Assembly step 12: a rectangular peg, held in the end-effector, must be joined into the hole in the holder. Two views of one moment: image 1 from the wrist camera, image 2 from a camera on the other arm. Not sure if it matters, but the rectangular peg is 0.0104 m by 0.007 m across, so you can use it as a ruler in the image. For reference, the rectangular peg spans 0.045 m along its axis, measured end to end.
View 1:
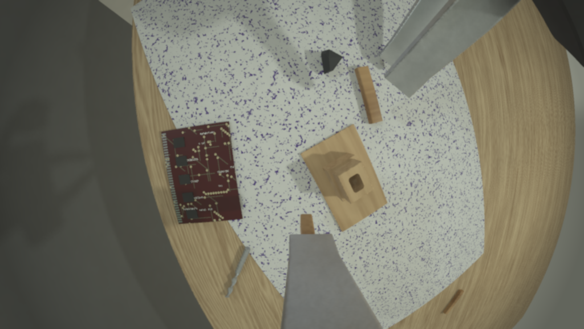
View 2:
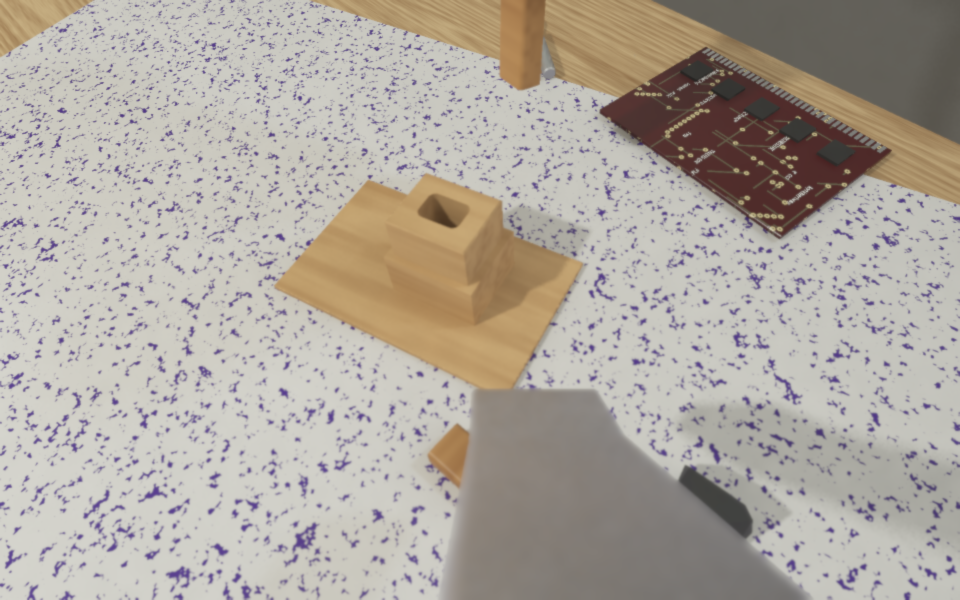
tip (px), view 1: (306, 221)
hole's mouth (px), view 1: (356, 183)
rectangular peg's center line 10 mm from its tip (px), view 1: (307, 230)
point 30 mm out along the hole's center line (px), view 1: (378, 196)
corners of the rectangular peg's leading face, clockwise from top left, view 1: (300, 213), (312, 213), (311, 228), (300, 228)
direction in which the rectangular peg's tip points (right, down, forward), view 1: [0.00, -0.27, 0.96]
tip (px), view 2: (519, 79)
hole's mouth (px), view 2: (443, 210)
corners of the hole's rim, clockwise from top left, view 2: (432, 191), (473, 206), (455, 230), (414, 214)
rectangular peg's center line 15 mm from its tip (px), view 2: (522, 20)
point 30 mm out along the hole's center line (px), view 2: (427, 109)
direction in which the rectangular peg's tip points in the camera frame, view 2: [0.01, 0.68, 0.73]
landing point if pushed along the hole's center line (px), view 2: (519, 111)
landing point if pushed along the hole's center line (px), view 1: (303, 214)
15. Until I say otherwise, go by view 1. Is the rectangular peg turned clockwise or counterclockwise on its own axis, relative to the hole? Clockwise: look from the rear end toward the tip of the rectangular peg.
clockwise
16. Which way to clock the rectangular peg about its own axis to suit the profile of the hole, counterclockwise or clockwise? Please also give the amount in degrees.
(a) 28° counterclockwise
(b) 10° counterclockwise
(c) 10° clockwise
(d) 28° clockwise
a
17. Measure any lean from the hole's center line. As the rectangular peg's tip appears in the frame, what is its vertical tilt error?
Tip tilted up
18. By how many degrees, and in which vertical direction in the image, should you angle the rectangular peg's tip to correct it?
6° down
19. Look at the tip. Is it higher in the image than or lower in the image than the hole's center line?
lower
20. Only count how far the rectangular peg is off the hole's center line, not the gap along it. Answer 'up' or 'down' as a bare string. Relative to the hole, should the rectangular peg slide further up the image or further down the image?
up
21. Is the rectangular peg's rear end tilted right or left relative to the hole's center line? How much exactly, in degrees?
left, 7°
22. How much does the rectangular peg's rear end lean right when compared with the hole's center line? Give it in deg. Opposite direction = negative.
-7
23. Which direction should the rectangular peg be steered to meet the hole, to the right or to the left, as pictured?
It should be steered to the right.
